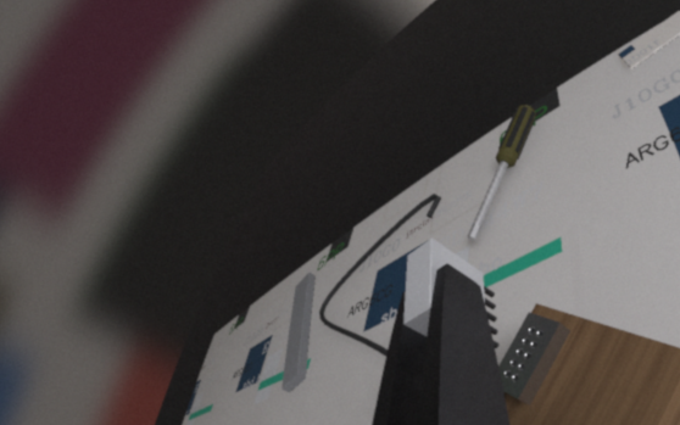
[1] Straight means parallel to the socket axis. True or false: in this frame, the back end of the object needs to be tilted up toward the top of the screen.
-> True

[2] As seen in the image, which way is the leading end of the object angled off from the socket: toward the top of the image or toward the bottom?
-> top

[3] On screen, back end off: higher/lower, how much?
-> Lower, 2.3°

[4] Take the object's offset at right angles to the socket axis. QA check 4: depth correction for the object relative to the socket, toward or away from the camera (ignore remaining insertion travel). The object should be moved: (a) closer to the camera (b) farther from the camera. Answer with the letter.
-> b

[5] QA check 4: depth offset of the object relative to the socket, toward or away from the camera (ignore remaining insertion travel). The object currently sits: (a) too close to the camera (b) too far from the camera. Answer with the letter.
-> a

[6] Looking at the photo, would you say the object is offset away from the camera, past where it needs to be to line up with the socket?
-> No

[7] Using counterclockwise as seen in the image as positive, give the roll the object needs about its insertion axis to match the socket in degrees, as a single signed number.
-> -42.1

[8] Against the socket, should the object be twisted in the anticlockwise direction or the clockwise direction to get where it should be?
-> clockwise

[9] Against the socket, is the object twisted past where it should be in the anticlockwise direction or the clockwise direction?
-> anticlockwise
